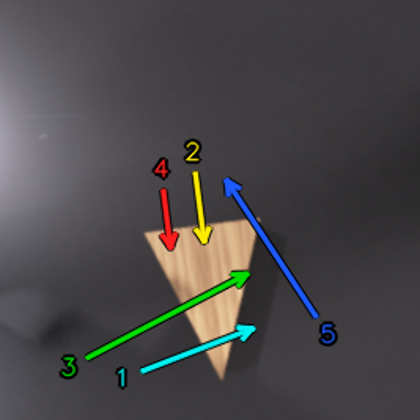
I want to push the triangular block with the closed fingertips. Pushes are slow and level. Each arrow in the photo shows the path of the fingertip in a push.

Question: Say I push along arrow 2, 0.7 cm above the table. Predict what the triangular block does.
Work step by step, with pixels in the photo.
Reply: The push goes from (195, 173) to (204, 241).
In the photo, it goes mostly down.
The center of mass is at (209, 278).
The push's line passes through the center of mass.
Pushing down, through the center of mass, slides it with almost no turn.
Answer: It slides along with almost no turn.
